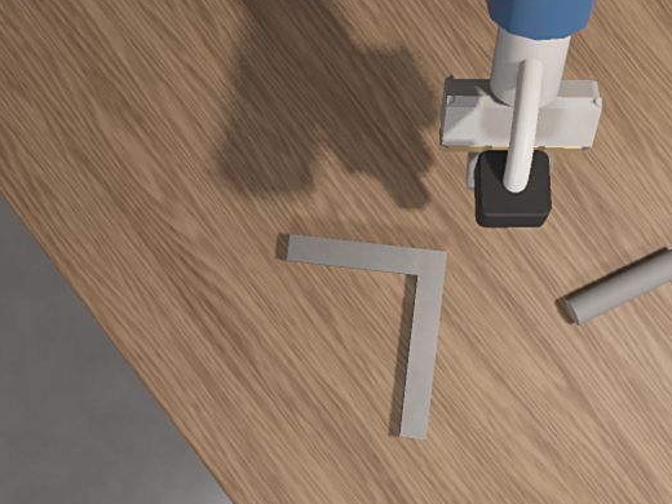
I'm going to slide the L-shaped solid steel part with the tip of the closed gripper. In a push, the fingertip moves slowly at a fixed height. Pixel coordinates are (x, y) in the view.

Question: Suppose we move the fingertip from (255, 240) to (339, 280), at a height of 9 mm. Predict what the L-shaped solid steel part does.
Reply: It slides along with almost no turn.

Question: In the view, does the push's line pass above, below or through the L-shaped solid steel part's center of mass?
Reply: Through it

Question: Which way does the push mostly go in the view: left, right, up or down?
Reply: right
